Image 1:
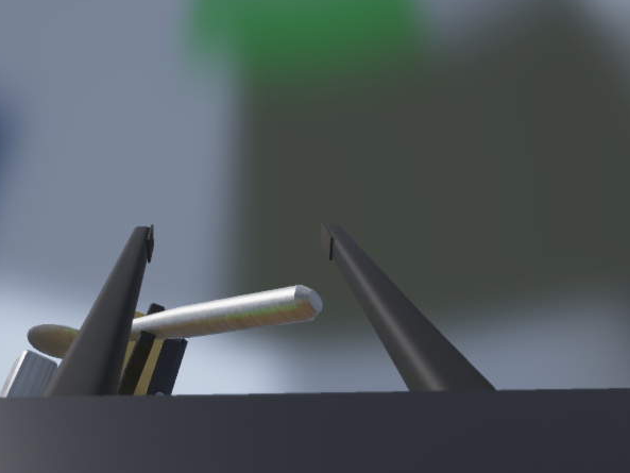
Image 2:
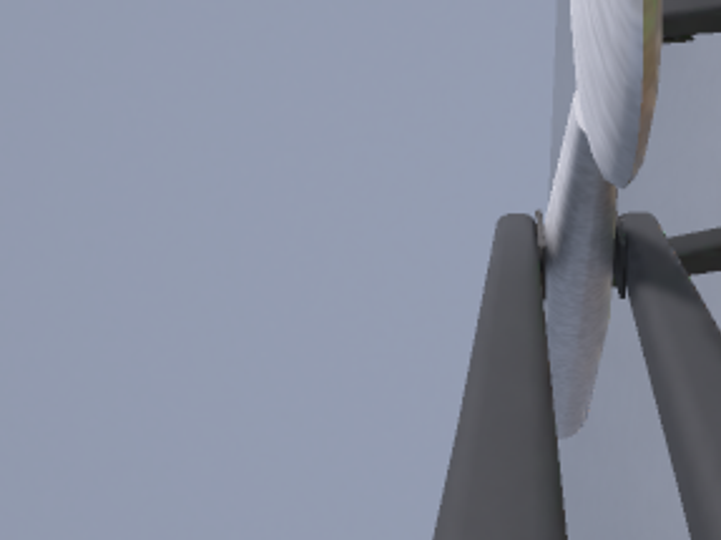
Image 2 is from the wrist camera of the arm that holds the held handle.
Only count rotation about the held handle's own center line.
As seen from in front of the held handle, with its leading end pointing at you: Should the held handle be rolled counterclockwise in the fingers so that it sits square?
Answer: yes
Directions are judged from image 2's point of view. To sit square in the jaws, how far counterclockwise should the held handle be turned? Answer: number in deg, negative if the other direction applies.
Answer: -4.8
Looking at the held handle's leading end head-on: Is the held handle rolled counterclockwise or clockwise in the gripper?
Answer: clockwise
